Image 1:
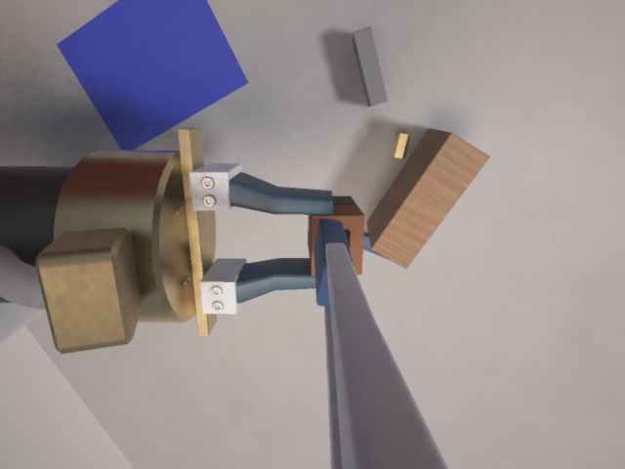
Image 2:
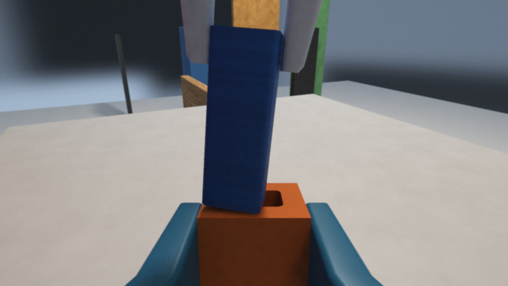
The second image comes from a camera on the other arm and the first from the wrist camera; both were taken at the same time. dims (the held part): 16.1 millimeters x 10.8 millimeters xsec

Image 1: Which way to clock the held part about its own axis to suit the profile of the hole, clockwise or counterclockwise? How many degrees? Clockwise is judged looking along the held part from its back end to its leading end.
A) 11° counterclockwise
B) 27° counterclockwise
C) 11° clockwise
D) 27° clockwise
A
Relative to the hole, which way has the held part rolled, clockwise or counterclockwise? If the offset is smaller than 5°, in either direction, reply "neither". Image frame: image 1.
clockwise
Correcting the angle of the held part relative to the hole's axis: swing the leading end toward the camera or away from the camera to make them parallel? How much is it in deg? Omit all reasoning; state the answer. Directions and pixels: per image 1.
away, 4°
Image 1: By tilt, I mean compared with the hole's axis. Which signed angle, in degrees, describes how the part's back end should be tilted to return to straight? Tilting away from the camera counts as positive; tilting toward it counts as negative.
-4°
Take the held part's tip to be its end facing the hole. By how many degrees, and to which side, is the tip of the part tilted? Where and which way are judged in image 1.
4° to the right
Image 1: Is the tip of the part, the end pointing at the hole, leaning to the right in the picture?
Yes
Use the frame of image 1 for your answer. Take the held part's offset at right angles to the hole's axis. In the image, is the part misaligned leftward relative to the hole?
Yes
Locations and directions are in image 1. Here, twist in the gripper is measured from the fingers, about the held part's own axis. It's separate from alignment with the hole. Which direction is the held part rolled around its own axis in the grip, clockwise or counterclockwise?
clockwise
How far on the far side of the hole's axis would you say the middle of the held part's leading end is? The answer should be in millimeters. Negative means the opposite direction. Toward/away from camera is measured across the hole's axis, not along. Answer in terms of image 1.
-6.6
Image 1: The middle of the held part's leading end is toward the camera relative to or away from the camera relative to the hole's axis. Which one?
toward
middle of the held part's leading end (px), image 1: [328, 236]
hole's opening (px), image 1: [337, 246]
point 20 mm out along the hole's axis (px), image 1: [343, 262]
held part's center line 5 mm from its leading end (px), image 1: [328, 240]
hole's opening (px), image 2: [253, 197]
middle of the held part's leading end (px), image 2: [234, 200]
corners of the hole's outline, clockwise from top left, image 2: [227, 190], [280, 190], [283, 206], [224, 206]
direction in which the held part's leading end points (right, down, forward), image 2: [-0.09, 0.96, 0.27]
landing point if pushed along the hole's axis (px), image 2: [234, 205]
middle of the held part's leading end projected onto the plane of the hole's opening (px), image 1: [327, 235]
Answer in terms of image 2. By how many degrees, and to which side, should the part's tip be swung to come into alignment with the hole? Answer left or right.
5 degrees, right
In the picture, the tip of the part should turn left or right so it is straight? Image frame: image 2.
right
